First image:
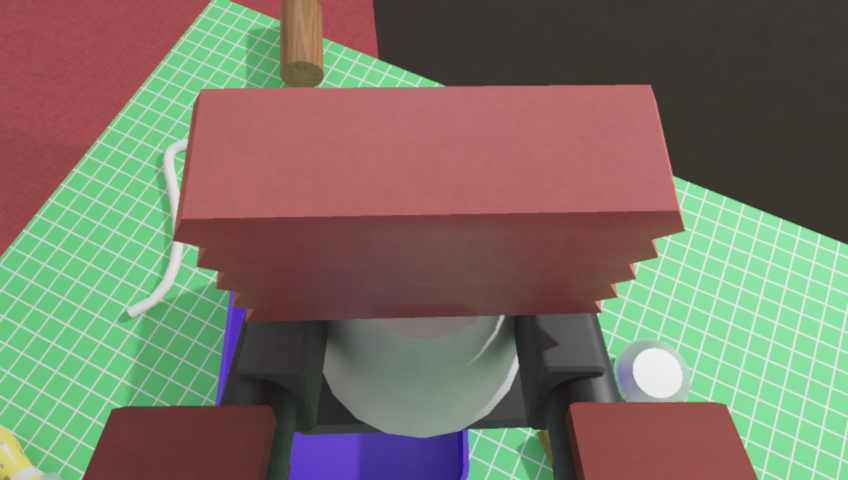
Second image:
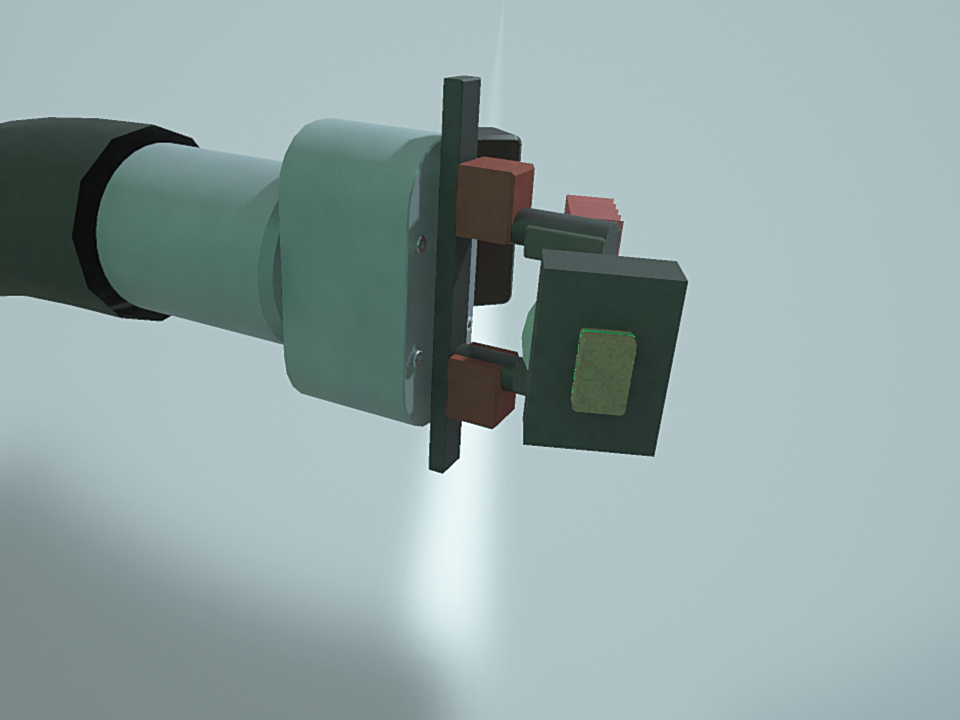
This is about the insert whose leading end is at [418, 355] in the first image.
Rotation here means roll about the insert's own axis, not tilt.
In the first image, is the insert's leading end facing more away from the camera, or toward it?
Away
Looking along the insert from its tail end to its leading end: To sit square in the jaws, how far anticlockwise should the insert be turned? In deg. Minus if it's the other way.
-1
